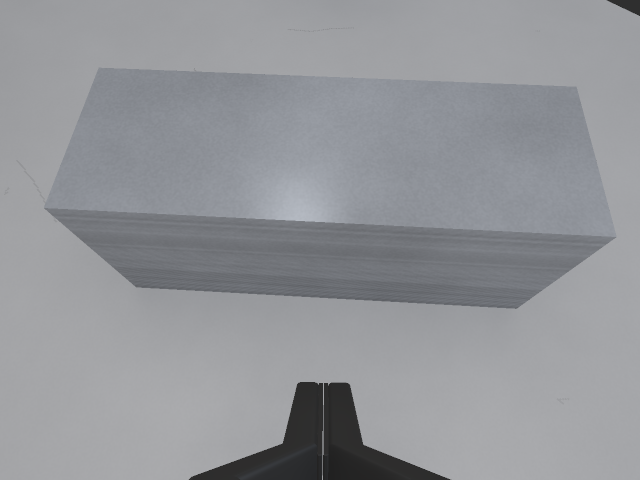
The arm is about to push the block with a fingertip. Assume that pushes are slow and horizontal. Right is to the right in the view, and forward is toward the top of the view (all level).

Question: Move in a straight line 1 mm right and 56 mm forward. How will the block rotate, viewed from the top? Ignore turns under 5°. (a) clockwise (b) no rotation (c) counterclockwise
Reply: b

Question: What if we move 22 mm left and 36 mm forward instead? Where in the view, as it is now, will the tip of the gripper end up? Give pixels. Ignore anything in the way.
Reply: (251, 283)
